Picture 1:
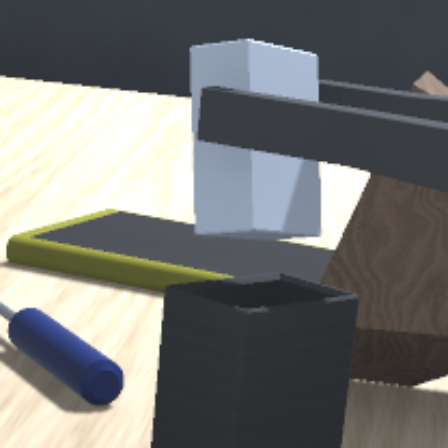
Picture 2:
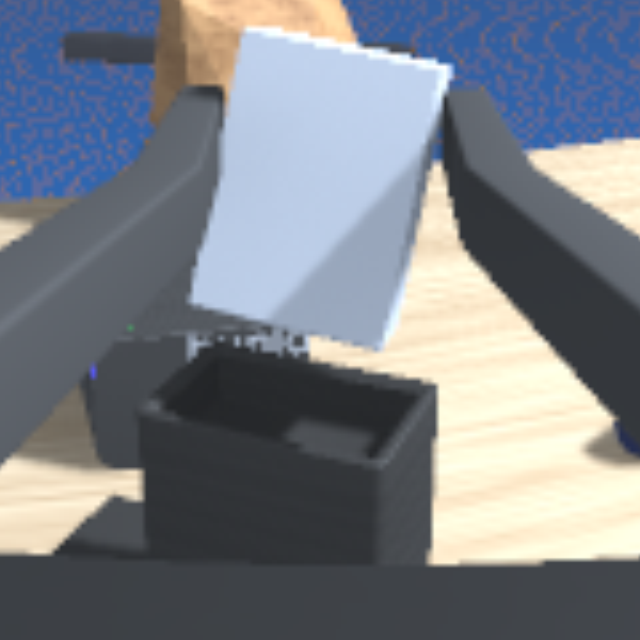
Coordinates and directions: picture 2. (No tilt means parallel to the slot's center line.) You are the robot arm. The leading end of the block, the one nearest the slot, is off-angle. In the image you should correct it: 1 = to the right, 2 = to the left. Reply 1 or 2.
1

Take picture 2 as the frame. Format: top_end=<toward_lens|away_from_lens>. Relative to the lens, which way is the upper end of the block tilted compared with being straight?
top_end=away_from_lens

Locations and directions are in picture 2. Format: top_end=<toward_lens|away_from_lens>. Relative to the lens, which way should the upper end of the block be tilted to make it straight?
top_end=toward_lens

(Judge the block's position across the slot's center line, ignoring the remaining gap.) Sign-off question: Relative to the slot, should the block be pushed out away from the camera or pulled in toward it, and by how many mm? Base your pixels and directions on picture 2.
In toward the camera, 2.2 mm
